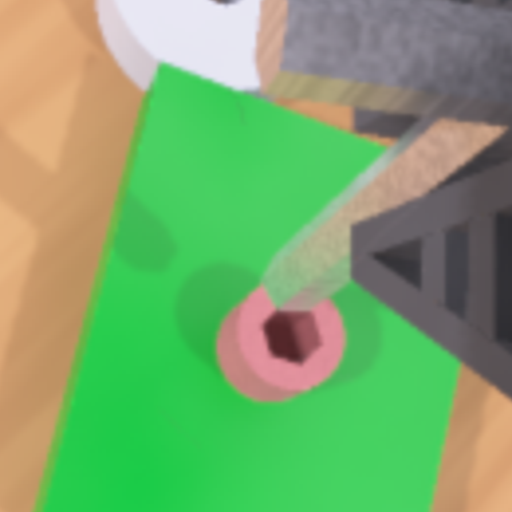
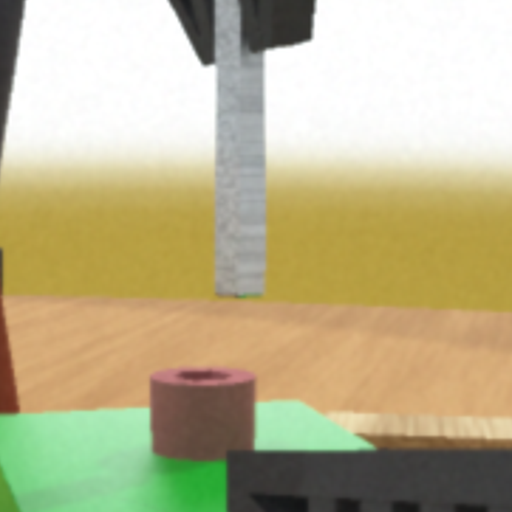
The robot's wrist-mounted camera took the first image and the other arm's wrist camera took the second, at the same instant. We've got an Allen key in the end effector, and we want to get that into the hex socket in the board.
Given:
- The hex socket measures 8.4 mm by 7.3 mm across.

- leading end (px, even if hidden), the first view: [290, 284]
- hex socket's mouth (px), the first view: [291, 333]
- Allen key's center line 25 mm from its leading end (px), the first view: [369, 219]
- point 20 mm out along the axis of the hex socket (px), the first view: [348, 295]
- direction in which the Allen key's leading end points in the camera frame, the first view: [-0.35, 0.10, 0.93]
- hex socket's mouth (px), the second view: [203, 375]
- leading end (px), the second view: [239, 294]
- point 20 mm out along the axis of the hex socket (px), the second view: [203, 228]
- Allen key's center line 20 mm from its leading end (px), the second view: [240, 145]
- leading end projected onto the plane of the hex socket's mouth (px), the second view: [239, 376]
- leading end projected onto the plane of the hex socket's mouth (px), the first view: [262, 306]
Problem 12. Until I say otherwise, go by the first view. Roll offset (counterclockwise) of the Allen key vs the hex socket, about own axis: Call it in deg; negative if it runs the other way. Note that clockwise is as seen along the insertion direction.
14
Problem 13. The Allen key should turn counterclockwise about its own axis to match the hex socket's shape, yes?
no
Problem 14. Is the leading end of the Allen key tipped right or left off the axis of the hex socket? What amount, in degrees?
0°
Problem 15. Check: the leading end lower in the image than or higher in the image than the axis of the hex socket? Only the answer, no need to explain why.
higher
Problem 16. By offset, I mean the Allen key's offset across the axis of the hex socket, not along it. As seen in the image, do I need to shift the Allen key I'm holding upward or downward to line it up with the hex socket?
downward
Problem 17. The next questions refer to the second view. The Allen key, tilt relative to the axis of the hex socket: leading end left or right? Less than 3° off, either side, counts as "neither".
neither
